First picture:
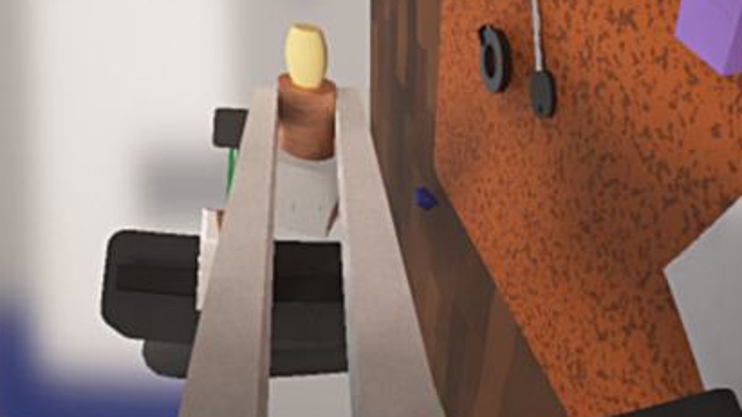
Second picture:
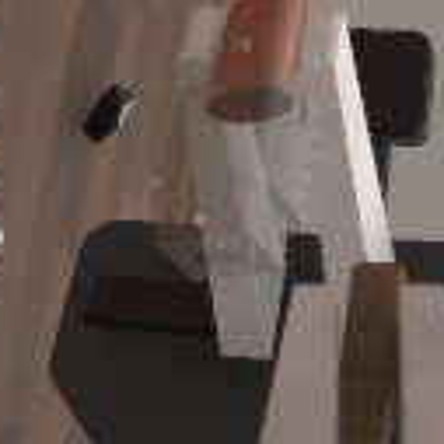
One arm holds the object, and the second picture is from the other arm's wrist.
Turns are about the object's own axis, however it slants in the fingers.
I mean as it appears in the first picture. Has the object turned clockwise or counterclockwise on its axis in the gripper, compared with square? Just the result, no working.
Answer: clockwise

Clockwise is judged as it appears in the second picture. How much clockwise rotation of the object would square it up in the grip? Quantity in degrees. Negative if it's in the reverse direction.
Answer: 20

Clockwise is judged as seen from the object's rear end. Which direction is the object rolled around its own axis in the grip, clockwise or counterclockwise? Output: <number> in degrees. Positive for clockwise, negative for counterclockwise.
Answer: 20

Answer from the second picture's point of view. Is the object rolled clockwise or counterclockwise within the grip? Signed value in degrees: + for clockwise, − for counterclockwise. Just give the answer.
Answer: -20

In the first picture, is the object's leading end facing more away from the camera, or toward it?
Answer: away
